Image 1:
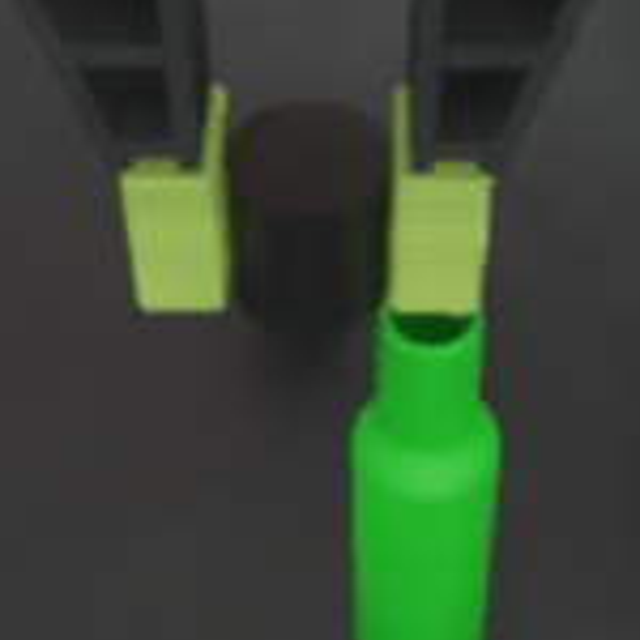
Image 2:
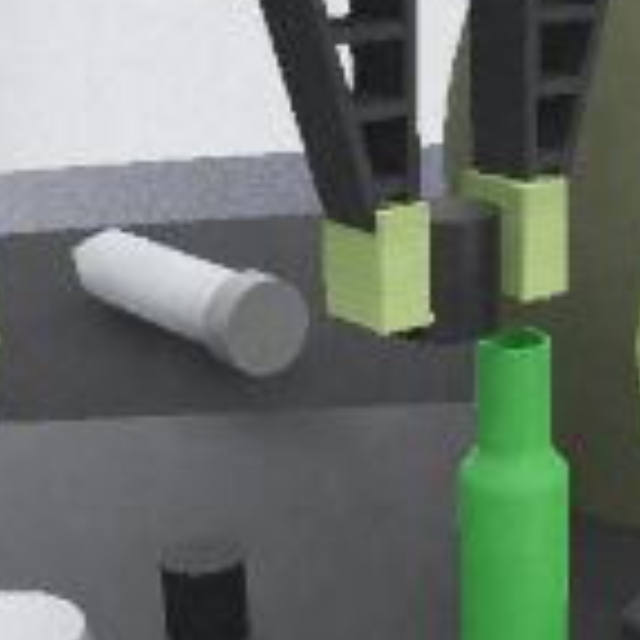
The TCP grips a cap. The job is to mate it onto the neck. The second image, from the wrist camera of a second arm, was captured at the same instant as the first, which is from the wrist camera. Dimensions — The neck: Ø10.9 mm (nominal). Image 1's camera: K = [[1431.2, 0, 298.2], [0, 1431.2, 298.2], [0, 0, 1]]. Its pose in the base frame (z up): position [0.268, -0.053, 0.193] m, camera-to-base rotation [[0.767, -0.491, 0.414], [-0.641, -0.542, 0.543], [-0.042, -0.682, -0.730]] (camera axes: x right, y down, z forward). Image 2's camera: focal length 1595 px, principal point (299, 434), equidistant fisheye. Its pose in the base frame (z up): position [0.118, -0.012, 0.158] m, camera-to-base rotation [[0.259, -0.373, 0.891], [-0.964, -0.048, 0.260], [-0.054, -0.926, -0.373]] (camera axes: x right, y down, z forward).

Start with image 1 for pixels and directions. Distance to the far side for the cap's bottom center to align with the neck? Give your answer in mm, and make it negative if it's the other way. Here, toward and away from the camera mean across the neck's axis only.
-0.4

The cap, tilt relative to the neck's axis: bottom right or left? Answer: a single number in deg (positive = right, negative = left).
-1.2

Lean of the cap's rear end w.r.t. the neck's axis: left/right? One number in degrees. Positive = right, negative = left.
1.2

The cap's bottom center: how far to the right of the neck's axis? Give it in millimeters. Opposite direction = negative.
-12.3

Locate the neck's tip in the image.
(430, 314)

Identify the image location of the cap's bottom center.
(311, 282)

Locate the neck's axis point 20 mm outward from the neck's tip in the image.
(435, 170)

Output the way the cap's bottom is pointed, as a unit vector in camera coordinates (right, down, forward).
[0.02, 0.68, 0.73]

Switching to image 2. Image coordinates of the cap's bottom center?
(446, 327)

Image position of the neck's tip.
(513, 339)

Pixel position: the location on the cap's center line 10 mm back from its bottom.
(445, 259)

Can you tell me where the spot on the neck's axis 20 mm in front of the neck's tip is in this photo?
(511, 207)

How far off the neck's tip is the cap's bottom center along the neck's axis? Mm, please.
4.5 mm

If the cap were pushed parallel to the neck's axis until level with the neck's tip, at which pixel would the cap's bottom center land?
(446, 356)

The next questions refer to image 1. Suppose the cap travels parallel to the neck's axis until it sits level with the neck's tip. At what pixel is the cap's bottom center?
(312, 312)

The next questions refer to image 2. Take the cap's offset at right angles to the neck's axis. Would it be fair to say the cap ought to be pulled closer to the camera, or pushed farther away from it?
pushed
